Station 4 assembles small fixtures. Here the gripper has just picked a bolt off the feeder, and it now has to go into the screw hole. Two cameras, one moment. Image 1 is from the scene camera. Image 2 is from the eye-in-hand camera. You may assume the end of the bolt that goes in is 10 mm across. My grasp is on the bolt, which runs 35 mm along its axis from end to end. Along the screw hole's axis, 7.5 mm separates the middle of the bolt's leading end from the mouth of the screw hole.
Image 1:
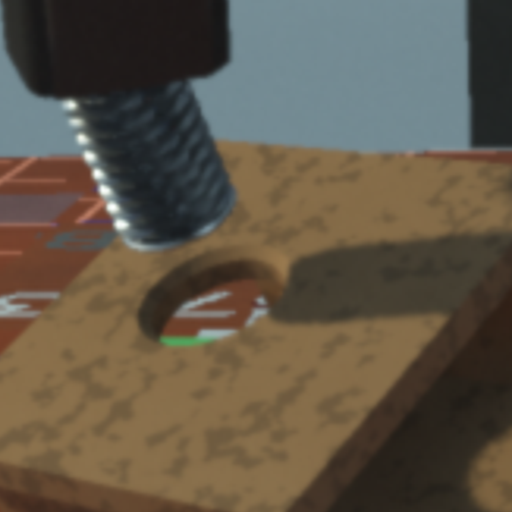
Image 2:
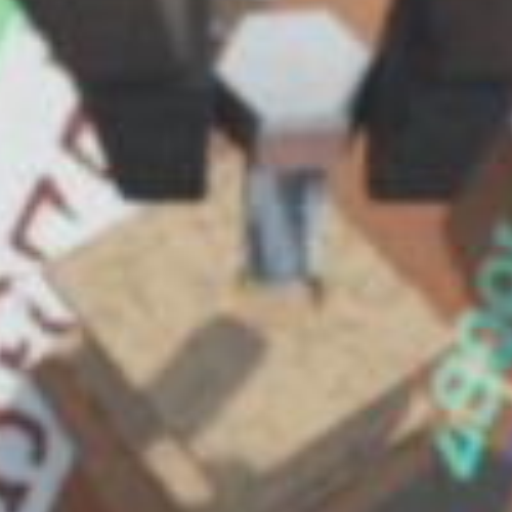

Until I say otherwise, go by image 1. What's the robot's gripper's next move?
It's lined up and straight, so push it straight in.
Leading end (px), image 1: [179, 218]
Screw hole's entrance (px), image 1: [213, 293]
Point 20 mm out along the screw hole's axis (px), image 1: [122, 87]
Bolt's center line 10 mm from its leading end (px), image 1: [135, 113]
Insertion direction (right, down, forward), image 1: [0.38, 0.82, 0.44]
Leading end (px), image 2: [277, 259]
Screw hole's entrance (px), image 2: [274, 293]
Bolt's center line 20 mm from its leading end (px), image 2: [286, 157]
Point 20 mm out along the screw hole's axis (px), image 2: [283, 197]
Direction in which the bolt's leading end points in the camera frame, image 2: [0.00, 0.47, 0.88]
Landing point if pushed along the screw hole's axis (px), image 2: [274, 293]
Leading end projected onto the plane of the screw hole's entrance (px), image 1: [213, 294]
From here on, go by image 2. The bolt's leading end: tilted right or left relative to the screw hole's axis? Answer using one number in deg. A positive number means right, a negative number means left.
0
